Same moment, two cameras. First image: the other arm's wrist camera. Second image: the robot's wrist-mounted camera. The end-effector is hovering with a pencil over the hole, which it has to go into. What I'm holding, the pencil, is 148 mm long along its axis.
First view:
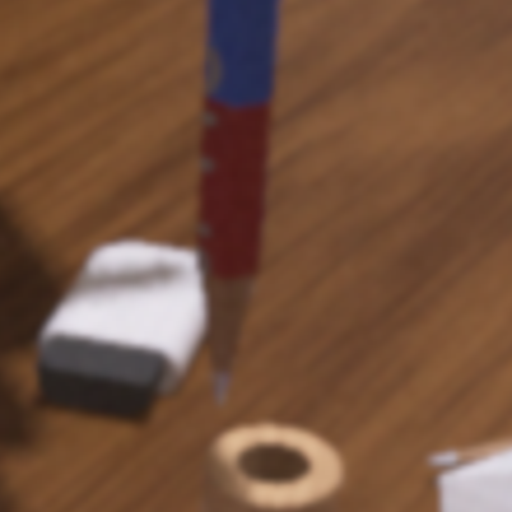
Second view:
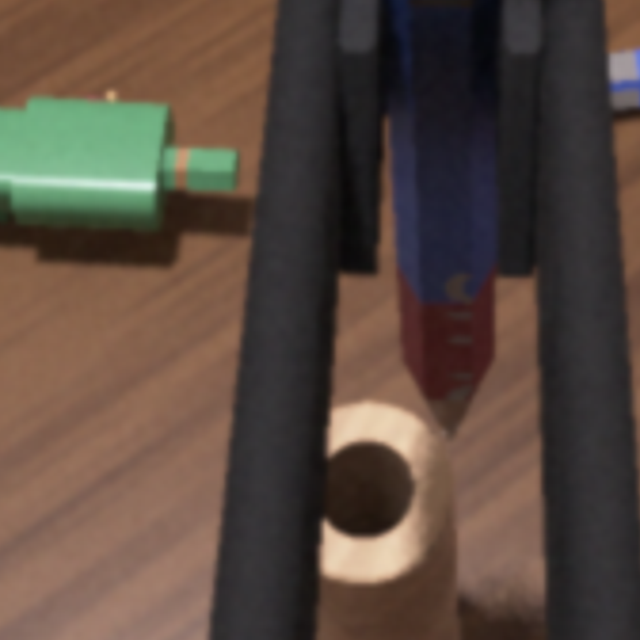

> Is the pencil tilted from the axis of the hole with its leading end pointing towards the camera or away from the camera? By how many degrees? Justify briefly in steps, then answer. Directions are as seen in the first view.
Leading end at [219, 402]
30 mm back along its center line: [234, 168]
If it were straight, that would be at [234, 168]
The difference has a component of 0.1 px towards the camera
At about 4.02 px/mm, that's 0.1 / 4.02 = 0.0 mm
Its top leans asin(0.0 / 30) = 0° that way
Answer: 0°
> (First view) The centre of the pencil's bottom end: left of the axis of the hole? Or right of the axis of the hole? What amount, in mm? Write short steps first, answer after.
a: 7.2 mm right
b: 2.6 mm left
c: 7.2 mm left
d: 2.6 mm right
Leading end at [219, 402], hole at [273, 463]
Gap along the axis ≈ 11.1 mm
Pushed straight in, it lands at [214, 479]
Its miss has a component of 57.1 px left
Scale that way ≈ 7.9 px/mm
Offset = 57.1 / 7.9 = 7.2 mm
Answer: c
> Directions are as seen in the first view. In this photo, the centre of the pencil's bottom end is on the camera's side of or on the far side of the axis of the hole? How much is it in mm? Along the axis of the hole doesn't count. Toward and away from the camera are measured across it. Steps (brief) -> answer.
The first view: leading end at [219, 402], hole at [273, 463]
The second view: leading end at [449, 437], hole at [365, 489]
Let g be the gap along the axis, d the offset away from the first view's camera, and s the offset to the right in the first view
s ≈ -7.2 mm
In the first view it looks 6.7 mm out along the axis: 0.84 g + 0.55 d + 0.01 s = 6.7
In the second view it looks 3.6 mm out along the axis: 0.34 g - 0.79 d + 0.52 s = 3.6
Solving: g = 11.0 mm, d = -4.5 mm
Answer: Camera's side, 4.5 mm
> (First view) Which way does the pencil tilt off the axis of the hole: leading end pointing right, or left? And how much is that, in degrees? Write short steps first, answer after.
Leading end at [219, 402]
30 mm back along its center line: [234, 168]
If it were straight, that would be at [234, 168]
The difference has a component of 0.4 px left
At about 9.02 px/mm, that's 0.4 / 9.02 = 0.0 mm
Its top leans asin(0.0 / 30) = 0° that way
Answer: 0°
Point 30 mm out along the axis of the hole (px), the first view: [292, 246]
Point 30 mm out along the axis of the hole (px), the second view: [352, 368]
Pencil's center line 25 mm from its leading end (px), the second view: [447, 329]
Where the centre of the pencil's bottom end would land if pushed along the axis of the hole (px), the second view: [450, 479]
